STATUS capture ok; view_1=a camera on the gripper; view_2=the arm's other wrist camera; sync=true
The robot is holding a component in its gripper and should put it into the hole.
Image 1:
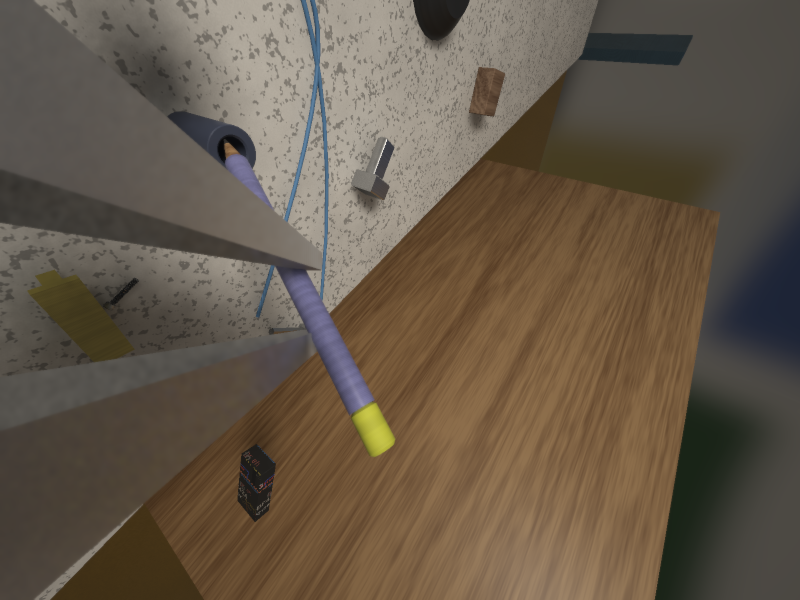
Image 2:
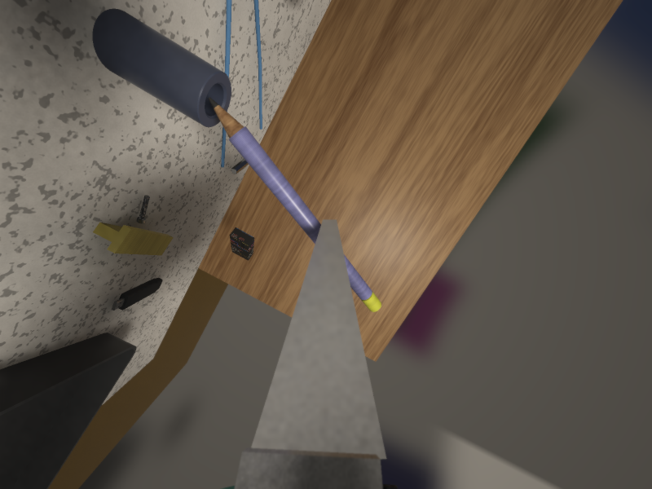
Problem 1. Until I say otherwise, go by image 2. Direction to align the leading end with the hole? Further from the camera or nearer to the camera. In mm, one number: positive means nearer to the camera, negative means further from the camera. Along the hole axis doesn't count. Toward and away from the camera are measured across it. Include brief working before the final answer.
Image 2: leading end at (209, 97), hole at (216, 101)
Image 1: leading end at (224, 140), hole at (233, 152)
Let g be the gap along the axis, d the offset away from image 2's camera, and s the offset downward in image 2
s ≈ 0.2 mm
In image 2 it looks -2.7 mm out along the axis: 0.88 g + 0.48 d = -2.7
In image 1 it looks -3.9 mm across the axis (down is positive): 0.65 d + 0.76 s = -3.9
Solving: g = 0.3 mm, d = -6.2 mm
Answer: -6.2
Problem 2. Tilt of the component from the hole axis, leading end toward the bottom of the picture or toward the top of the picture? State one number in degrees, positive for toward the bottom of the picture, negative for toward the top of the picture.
-25
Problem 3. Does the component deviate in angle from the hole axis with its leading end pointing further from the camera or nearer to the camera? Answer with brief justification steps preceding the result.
If it were straight, the component would be seen about 60° from end-on
It's seen about 79° from end-on
Its back end leans 79 - 60 = 19° further from the camera, so its leading end points nearer to the camera
Answer: Nearer
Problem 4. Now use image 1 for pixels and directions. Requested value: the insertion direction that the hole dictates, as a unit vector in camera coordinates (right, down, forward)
[-0.81, -0.41, 0.42]
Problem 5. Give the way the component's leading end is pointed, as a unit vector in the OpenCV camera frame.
[-0.51, -0.82, 0.27]
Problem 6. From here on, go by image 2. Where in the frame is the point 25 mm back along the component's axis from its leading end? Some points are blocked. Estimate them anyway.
(253, 152)
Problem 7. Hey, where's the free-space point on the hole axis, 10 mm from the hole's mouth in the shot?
(237, 114)
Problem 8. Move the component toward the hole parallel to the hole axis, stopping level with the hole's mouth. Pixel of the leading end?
(208, 97)
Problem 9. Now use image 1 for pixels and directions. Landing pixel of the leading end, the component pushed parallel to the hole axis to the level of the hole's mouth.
(224, 139)
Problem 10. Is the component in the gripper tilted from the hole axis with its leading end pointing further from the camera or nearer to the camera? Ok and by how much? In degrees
5° further
